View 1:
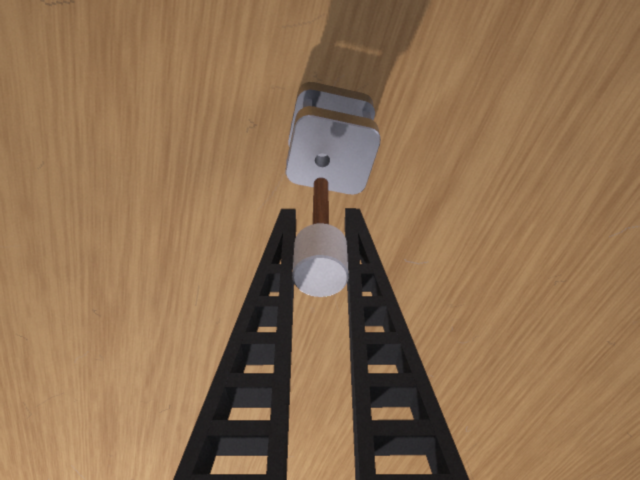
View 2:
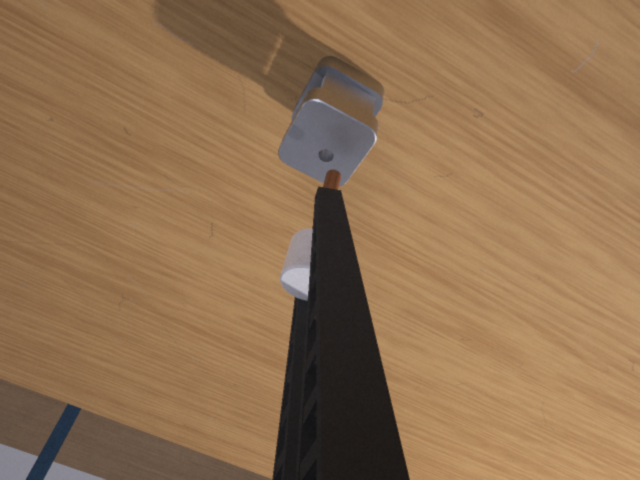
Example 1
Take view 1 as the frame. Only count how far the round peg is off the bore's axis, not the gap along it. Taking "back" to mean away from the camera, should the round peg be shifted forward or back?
forward
